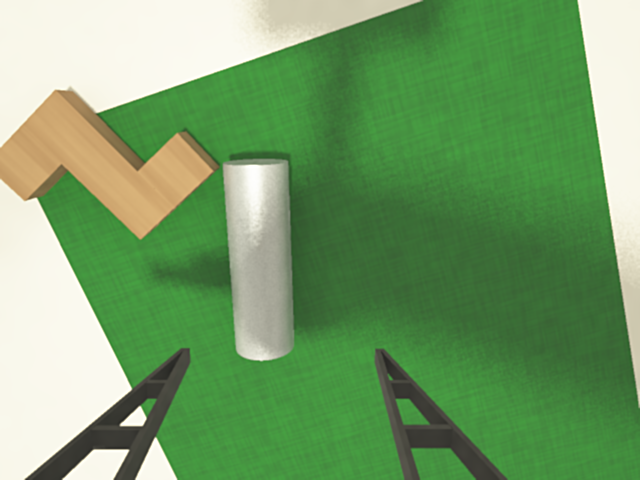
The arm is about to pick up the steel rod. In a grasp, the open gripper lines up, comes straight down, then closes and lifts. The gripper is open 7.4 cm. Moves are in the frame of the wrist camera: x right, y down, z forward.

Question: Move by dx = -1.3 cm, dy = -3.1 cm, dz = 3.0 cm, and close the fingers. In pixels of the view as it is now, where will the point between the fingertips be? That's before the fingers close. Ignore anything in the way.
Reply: [259, 271]

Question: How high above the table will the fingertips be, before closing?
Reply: 3.3 cm

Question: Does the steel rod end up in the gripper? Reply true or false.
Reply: false

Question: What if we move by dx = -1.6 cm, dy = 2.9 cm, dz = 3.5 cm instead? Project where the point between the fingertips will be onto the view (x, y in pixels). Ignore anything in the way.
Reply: [255, 397]

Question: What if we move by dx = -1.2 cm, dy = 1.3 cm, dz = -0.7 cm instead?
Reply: [250, 393]

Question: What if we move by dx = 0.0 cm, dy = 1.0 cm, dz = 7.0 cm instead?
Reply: [293, 342]

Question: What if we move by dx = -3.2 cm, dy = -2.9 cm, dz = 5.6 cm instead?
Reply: [229, 272]

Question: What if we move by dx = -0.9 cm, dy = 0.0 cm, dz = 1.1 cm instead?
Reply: [264, 348]

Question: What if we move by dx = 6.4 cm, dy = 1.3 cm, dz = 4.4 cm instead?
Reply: [418, 357]

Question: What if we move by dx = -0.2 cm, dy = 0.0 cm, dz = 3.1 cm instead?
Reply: [283, 338]

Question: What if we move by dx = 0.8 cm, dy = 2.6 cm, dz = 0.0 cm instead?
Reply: [302, 419]
